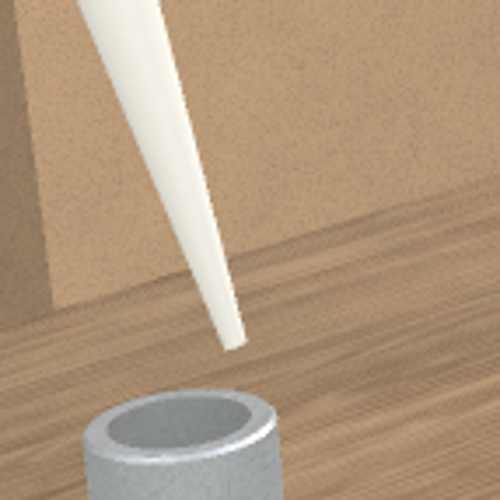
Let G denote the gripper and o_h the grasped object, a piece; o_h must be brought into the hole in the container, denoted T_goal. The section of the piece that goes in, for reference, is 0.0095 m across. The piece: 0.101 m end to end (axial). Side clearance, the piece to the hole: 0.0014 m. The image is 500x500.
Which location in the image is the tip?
(235, 346)

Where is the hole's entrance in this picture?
(178, 422)

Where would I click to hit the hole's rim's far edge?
(177, 397)

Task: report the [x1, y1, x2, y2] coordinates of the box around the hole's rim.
[106, 396, 251, 449]

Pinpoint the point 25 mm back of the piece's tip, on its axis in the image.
(134, 47)

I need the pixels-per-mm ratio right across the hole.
11.8

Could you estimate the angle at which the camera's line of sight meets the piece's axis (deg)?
86°

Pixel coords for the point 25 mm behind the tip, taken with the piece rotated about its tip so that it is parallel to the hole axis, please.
(208, 32)

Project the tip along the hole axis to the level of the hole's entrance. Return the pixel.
(242, 422)

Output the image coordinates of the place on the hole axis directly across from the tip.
(170, 346)

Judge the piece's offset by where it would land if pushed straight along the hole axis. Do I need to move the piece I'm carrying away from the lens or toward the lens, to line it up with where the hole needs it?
I need to move it away from the lens.

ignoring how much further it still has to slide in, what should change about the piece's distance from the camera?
make it farther

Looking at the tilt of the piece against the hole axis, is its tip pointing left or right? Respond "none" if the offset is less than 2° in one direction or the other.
Right

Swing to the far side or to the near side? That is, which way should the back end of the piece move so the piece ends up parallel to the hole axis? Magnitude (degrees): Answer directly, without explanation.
Near side, 14°

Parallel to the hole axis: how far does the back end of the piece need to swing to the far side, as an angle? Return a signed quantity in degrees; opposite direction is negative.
-14
